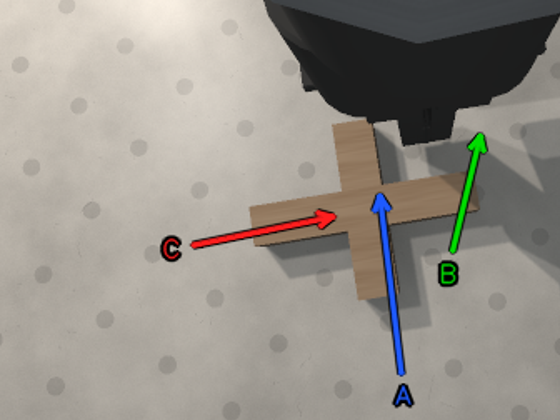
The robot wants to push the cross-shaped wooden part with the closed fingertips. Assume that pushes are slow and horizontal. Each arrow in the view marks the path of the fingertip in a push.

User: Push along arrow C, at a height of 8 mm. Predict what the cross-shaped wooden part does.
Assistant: It slides along with almost no turn.
